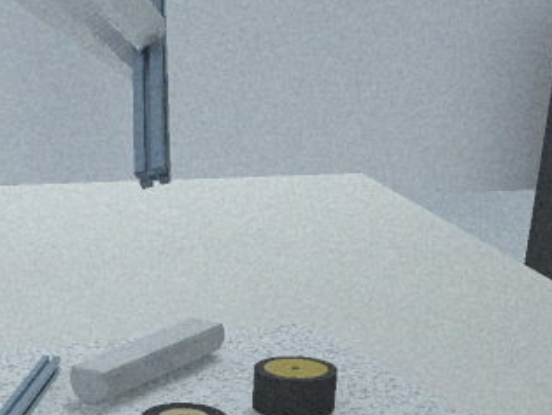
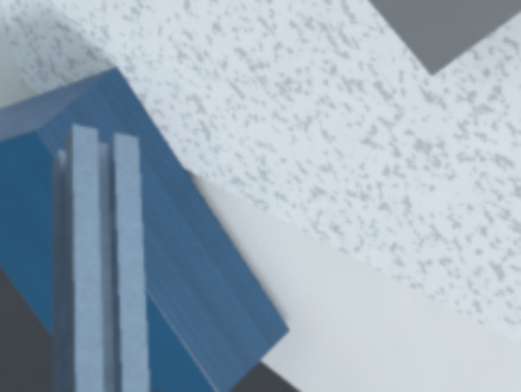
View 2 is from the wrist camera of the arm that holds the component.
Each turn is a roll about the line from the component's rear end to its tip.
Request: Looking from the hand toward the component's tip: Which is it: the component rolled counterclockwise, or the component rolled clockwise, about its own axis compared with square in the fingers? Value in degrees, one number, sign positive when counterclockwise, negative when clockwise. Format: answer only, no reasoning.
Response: -19
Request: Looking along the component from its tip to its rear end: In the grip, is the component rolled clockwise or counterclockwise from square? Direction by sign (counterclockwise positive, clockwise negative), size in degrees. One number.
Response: 19
